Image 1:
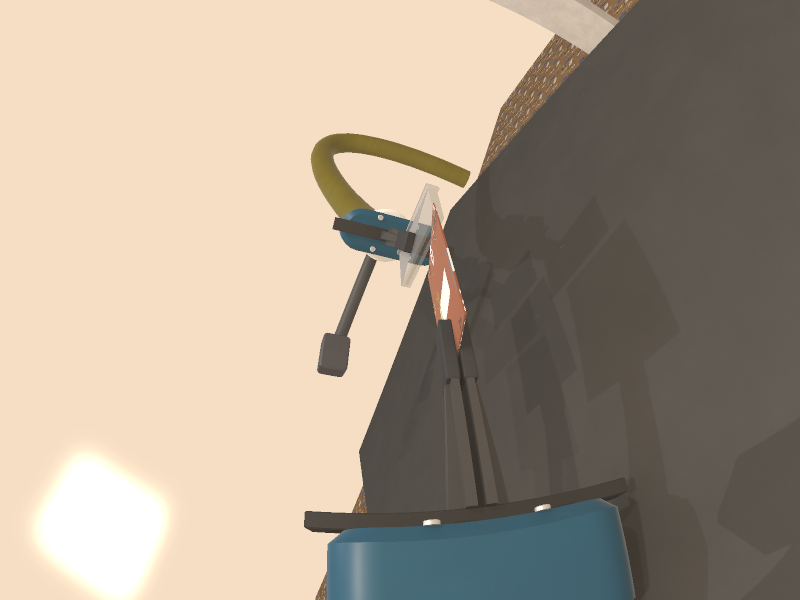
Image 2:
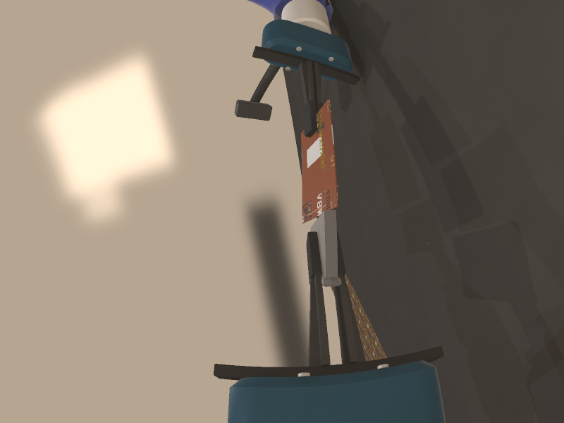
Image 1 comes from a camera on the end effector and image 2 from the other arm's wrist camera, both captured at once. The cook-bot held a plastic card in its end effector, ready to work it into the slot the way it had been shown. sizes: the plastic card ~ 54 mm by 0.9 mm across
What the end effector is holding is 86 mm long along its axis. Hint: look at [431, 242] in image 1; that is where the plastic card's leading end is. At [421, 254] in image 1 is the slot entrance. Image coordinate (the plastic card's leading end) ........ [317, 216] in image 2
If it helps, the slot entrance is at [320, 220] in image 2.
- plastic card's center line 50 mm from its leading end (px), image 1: [444, 299]
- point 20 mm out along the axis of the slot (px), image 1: [423, 275]
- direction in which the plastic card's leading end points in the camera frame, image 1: [-0.06, -0.69, 0.72]
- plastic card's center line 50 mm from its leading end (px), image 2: [315, 154]
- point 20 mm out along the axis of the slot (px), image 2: [319, 191]
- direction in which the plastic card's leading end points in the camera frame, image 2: [-0.02, 0.97, -0.26]
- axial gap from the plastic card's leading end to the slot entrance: 5.9 mm
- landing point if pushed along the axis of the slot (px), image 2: [318, 224]
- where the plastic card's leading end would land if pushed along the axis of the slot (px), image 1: [430, 236]

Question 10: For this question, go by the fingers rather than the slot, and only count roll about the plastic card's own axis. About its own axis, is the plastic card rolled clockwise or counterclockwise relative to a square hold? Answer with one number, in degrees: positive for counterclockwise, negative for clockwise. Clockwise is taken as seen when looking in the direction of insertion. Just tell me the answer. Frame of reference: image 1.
0

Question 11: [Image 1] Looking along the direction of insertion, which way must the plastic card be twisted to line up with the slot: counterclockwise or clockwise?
clockwise

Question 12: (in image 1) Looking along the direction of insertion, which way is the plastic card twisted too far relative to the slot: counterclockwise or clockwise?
counterclockwise

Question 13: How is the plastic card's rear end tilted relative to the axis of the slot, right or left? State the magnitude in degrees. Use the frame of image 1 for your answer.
right, 2°

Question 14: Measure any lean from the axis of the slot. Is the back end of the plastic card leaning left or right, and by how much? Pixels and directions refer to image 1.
Right, 2°

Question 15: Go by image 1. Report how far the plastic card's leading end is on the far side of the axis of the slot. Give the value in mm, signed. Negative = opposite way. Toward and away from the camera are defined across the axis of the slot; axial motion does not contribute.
-12.4

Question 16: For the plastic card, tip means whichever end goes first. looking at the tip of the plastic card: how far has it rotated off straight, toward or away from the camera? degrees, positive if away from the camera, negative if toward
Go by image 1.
+2°

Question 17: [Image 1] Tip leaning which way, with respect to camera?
Away from the camera.
